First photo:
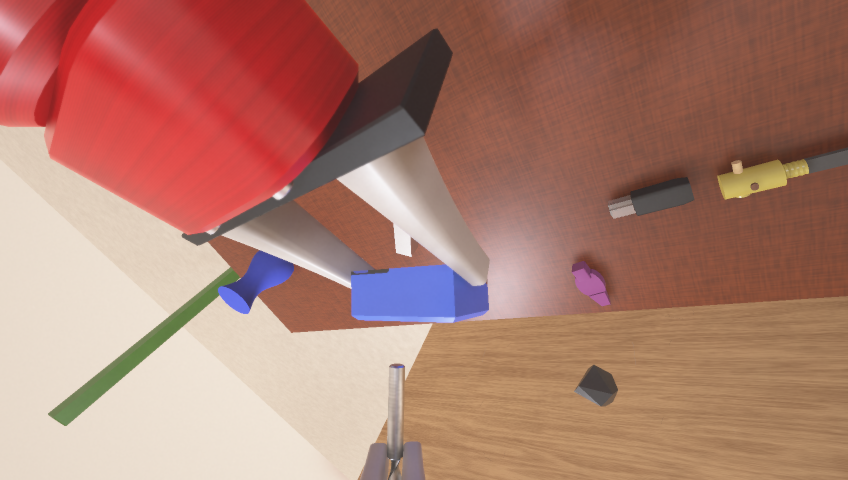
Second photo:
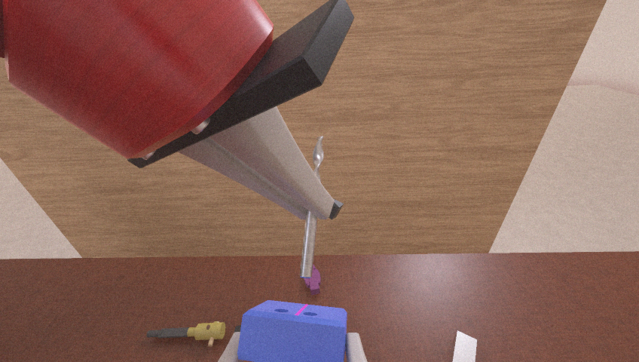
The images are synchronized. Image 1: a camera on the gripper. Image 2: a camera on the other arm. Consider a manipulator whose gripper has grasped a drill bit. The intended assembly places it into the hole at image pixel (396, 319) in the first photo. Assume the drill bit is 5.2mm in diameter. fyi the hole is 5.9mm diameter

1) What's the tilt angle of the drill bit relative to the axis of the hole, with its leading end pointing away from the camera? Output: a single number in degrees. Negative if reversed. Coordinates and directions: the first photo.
+1

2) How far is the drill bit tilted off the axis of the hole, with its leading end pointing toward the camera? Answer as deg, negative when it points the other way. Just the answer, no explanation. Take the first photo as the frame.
-1

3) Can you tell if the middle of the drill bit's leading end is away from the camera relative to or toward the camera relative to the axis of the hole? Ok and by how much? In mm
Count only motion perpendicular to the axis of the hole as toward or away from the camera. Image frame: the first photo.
toward, 4 mm

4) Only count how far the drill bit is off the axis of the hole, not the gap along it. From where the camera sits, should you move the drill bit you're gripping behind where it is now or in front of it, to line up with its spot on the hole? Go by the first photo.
Behind

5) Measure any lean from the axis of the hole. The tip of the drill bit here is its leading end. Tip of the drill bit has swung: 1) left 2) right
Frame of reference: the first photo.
2

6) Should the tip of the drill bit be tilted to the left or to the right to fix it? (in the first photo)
The tip should be tilted to the left.
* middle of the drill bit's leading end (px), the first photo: (397,364)
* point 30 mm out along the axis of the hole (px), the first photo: (398,412)
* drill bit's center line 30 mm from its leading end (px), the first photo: (394,466)
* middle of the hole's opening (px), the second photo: (310,313)
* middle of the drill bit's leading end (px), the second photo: (305,277)
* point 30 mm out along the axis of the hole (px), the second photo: (316,238)
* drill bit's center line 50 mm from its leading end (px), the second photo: (317,160)
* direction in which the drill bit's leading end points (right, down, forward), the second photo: [-0.10, 0.97, -0.22]
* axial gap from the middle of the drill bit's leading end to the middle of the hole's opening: 14 mm
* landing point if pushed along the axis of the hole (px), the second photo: (302,315)
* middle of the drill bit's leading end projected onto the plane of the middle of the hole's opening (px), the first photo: (395,320)
